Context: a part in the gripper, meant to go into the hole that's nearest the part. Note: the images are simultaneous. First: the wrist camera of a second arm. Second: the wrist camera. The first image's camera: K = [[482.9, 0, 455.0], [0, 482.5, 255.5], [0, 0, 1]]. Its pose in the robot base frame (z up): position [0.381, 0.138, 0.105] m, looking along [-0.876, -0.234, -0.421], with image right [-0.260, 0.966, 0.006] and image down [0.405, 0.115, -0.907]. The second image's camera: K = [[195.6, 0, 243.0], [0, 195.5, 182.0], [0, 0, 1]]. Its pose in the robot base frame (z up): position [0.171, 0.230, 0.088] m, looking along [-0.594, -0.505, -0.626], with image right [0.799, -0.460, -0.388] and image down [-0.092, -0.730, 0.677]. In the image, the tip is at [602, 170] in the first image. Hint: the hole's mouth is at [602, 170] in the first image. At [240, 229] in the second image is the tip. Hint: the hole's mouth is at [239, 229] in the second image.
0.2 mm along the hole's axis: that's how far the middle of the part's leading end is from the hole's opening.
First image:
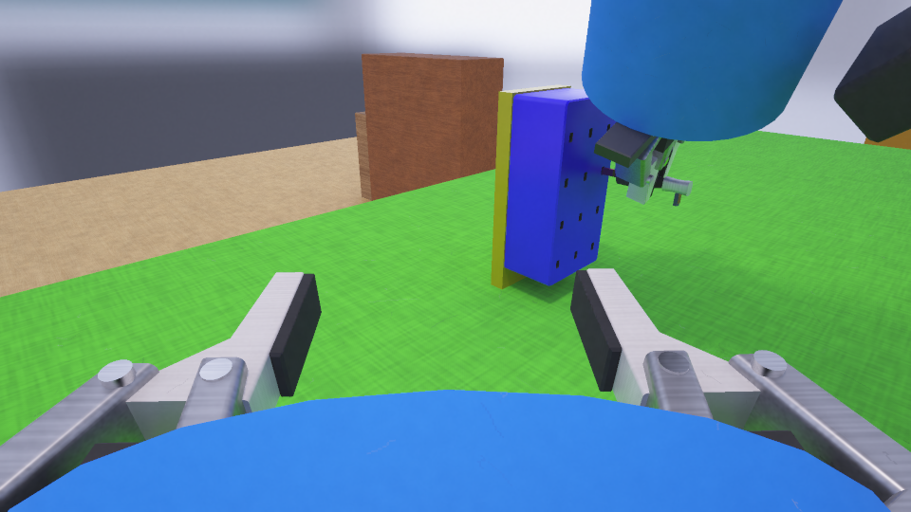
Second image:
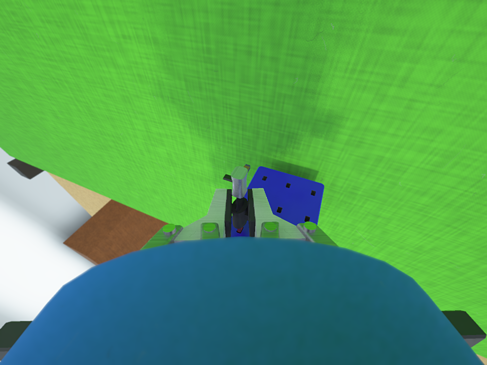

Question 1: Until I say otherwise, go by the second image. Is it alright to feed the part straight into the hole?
Yes. It's lined up and straight, so guide it straight in.
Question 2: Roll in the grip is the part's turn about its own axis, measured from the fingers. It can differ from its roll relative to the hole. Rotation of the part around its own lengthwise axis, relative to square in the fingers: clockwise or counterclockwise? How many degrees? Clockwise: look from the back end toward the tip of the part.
Can't tell exactly from this view: probably between 59° clockwise and 18° clockwise. I'd look again from closer, or from another side.
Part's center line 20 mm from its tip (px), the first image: [635, 177]
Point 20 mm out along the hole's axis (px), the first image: [635, 177]
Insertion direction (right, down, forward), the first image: [-0.70, -0.30, 0.65]
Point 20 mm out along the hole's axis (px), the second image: [239, 211]
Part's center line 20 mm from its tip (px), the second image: [239, 211]
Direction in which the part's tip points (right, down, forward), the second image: [-0.01, 0.67, 0.74]
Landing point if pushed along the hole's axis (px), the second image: [240, 229]
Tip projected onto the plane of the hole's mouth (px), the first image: [602, 170]
